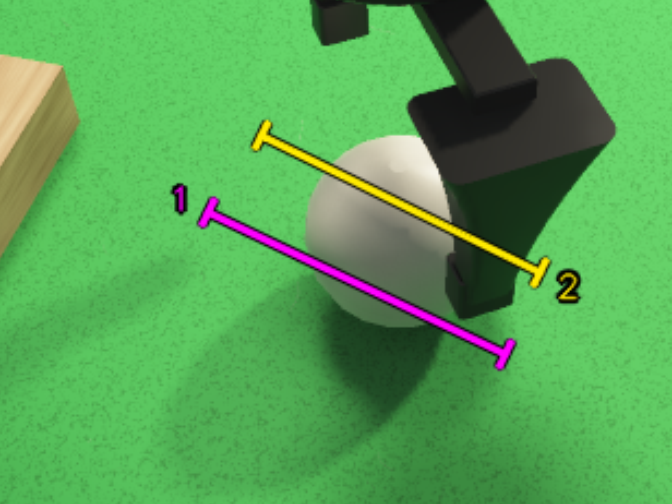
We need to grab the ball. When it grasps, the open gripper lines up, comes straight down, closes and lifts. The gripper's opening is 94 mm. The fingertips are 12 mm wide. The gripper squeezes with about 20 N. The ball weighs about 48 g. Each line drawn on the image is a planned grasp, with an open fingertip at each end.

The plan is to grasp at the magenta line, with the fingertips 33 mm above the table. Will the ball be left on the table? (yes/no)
yes
